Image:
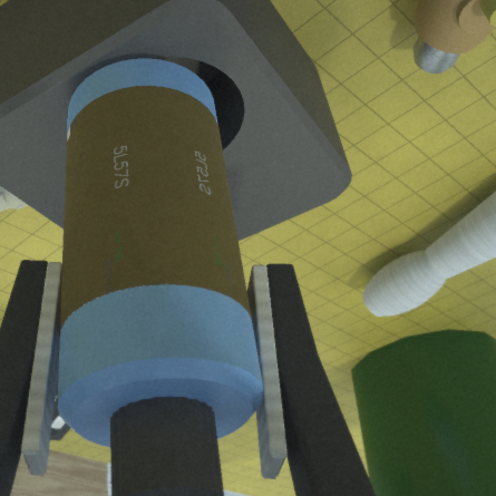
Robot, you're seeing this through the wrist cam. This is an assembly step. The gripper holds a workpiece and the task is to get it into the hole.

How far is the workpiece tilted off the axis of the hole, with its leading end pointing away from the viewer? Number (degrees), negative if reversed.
1

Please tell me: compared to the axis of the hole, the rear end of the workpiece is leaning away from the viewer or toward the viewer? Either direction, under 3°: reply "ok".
ok

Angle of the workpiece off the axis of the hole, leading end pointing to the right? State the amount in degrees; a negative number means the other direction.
0

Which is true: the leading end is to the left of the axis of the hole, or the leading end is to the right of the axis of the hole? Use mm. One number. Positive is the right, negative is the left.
-4.8

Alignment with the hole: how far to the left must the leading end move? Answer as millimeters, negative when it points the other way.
-4.8

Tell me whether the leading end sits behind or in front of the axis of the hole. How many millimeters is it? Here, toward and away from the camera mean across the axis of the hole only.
in front, 3.8 mm

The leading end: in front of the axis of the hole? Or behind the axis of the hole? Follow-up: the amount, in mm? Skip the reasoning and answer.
in front, 3.8 mm
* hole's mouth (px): (164,119)
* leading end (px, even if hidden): (141,109)
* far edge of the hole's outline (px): (168,171)
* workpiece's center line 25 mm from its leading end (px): (147,200)
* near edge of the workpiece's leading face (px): (136,60)
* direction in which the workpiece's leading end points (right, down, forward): [-0.06, -0.74, 0.67]
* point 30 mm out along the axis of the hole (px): (176,231)

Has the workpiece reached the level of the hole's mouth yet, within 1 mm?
yes
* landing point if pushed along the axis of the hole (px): (141,108)
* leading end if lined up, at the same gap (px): (164,120)
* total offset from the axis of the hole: 6.1 mm
